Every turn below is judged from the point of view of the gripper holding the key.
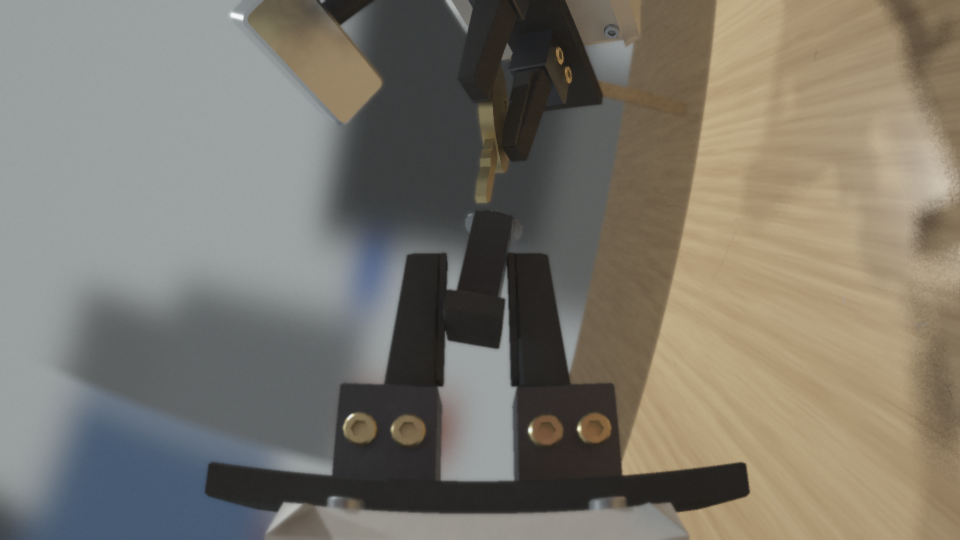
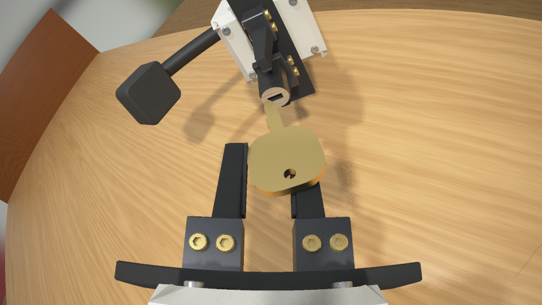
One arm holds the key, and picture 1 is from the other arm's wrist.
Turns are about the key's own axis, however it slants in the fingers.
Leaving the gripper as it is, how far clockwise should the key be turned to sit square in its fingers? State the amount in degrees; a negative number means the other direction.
15
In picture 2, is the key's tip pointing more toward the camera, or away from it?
away
